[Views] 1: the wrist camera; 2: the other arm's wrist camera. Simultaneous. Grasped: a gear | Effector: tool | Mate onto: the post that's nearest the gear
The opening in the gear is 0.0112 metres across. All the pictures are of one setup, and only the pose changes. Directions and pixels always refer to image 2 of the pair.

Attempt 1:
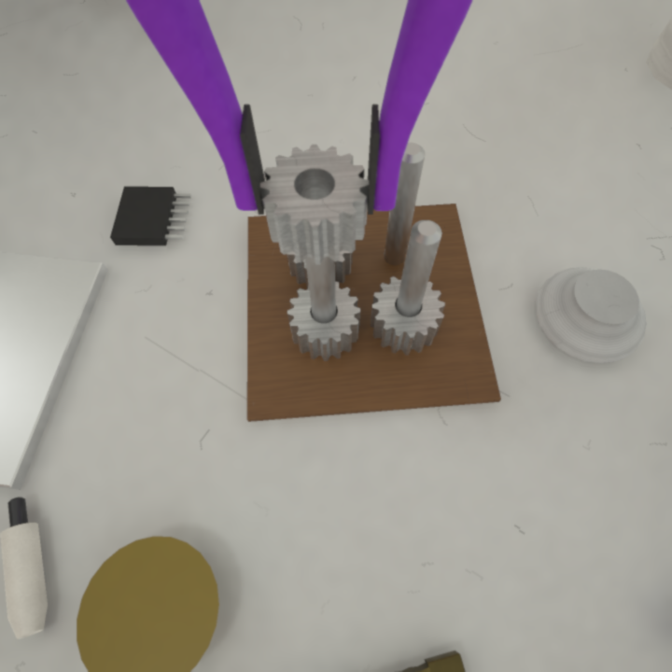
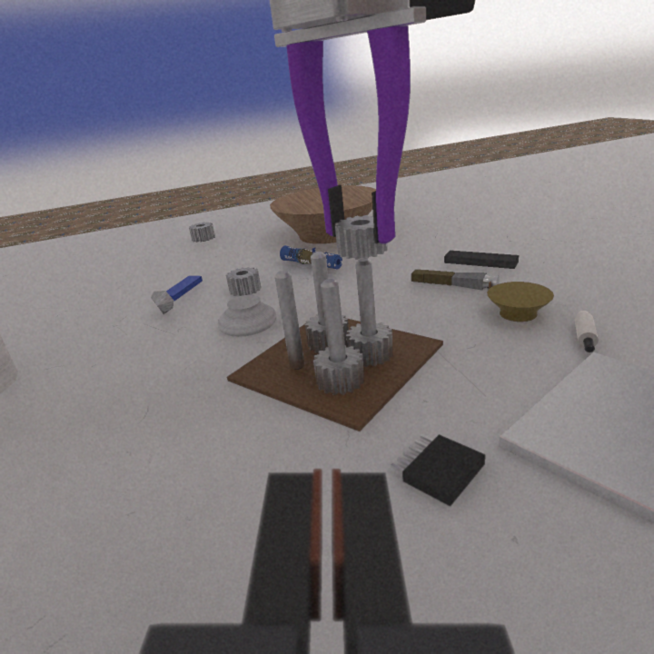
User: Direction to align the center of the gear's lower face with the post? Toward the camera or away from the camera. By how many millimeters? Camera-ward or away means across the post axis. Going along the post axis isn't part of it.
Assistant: 0.0 mm
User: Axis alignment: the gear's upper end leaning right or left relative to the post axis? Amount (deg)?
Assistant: 0°
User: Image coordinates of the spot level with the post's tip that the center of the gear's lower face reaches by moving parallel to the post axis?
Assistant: (363, 259)
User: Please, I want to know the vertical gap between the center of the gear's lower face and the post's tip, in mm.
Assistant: 5.7 mm

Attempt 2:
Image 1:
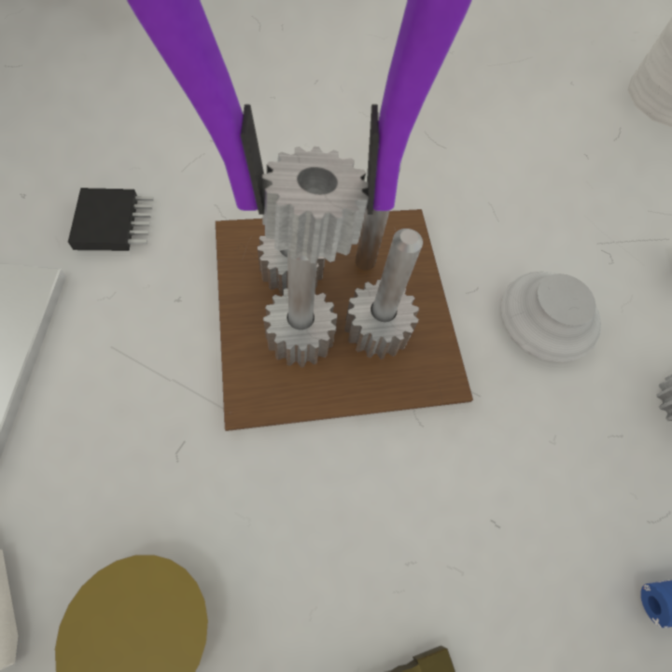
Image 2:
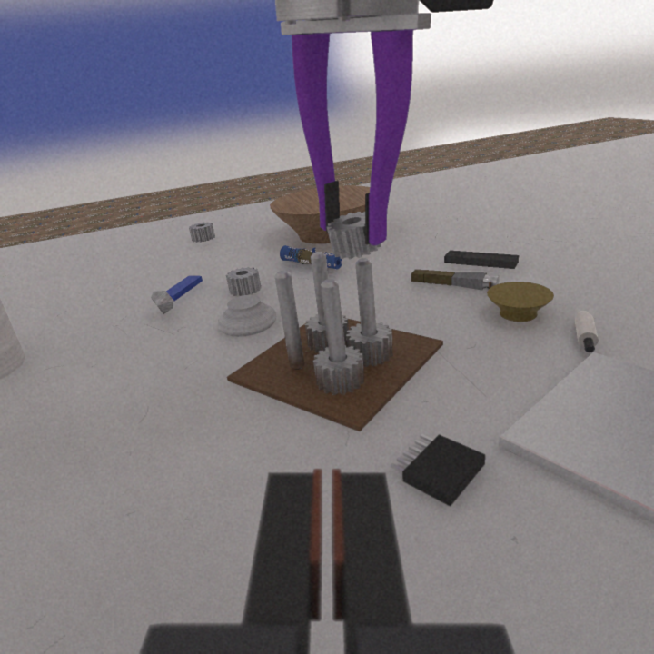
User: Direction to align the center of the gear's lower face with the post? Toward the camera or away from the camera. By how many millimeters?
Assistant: Toward, 0.7 mm
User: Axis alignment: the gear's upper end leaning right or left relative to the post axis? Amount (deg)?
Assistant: Left, 7°
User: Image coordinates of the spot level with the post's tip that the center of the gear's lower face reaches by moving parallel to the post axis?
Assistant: (358, 259)
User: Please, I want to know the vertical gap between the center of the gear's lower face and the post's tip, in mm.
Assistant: 7.3 mm

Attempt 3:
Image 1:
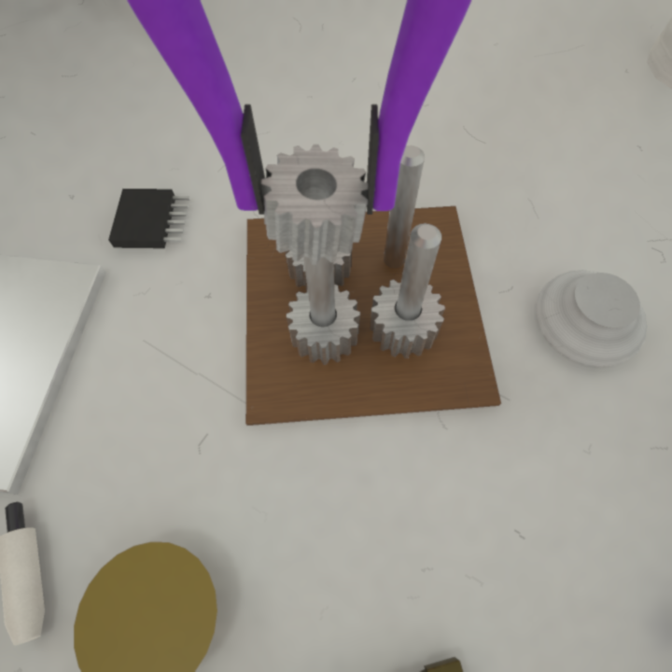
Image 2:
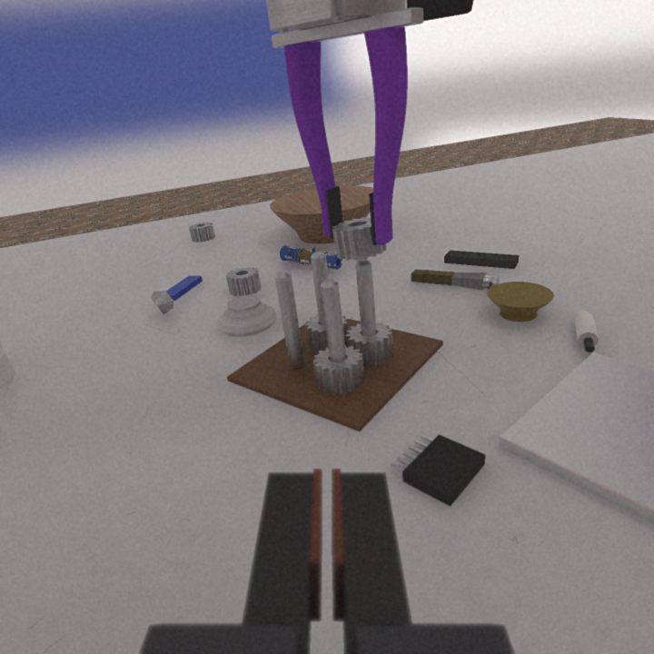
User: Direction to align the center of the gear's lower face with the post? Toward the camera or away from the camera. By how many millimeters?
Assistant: Away, 1.9 mm
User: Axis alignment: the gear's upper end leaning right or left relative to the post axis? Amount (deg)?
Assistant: Left, 4°
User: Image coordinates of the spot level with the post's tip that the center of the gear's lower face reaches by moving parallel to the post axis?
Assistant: (362, 260)
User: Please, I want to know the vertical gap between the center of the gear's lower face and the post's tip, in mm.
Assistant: 5.4 mm

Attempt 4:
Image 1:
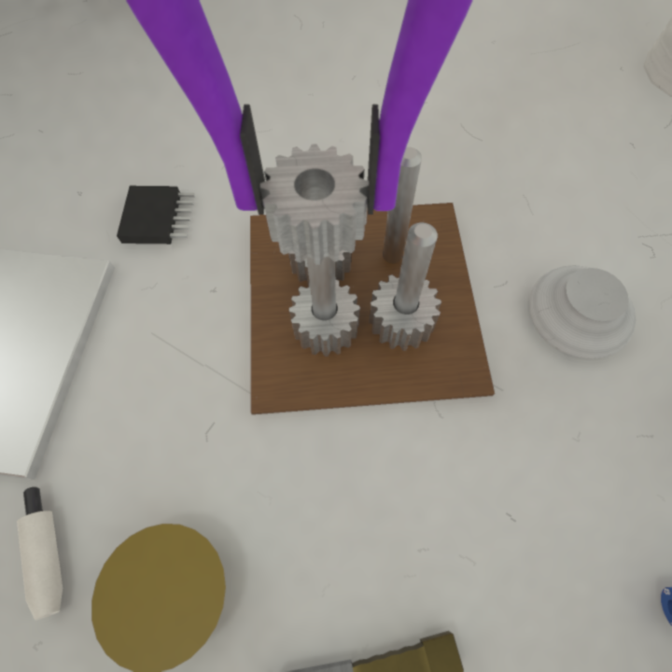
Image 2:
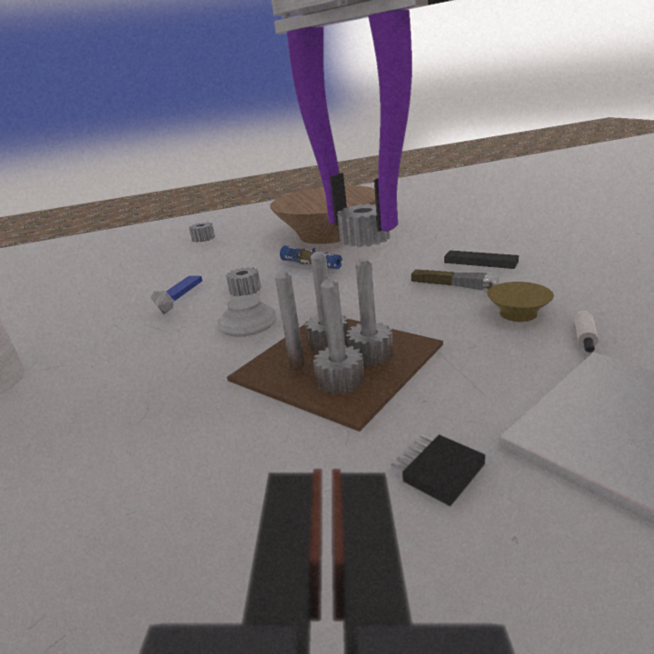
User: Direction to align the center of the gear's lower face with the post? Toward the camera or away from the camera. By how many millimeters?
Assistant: Toward, 2.6 mm
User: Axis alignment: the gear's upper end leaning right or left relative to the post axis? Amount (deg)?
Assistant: 0°
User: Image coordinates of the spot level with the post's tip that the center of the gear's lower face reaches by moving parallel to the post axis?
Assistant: (366, 257)
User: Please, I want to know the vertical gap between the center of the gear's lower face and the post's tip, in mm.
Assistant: 11.7 mm
